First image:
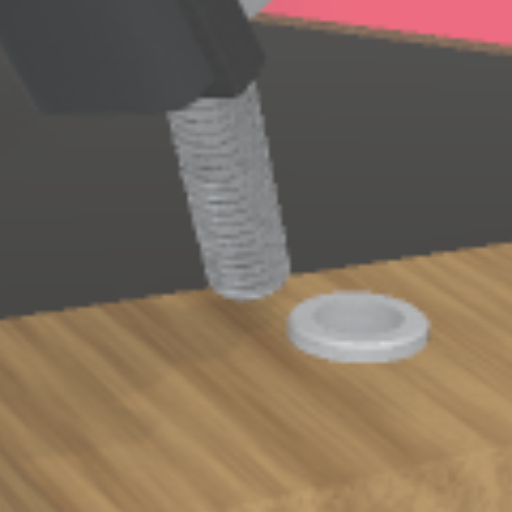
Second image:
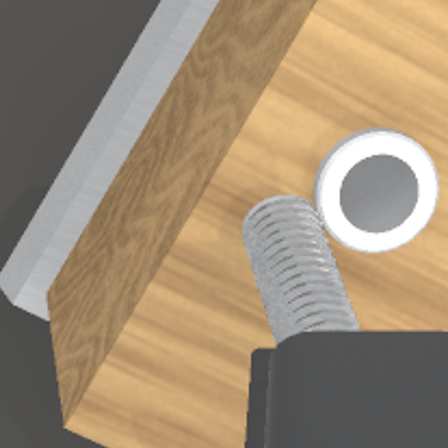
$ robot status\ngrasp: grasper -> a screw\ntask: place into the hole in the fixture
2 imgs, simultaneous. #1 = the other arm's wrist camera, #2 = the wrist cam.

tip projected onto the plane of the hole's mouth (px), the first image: [249, 295]
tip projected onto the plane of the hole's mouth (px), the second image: [274, 215]
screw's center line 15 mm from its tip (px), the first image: [222, 148]

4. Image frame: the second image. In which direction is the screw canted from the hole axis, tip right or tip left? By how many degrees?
left, 2°

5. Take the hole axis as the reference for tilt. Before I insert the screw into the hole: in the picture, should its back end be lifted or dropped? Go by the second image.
Lifted

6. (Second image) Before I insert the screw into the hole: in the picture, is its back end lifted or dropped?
Dropped
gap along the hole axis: 2.2 mm
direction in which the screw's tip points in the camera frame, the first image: [-0.01, 0.68, 0.73]
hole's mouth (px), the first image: [358, 316]

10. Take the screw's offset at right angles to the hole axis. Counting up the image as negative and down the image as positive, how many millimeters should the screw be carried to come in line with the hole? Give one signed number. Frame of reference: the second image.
-1.5 mm
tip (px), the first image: [249, 274]
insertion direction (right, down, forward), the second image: [-0.24, -0.17, 0.96]
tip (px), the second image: [278, 222]
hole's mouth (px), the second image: [379, 193]
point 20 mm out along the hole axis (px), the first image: [366, 110]
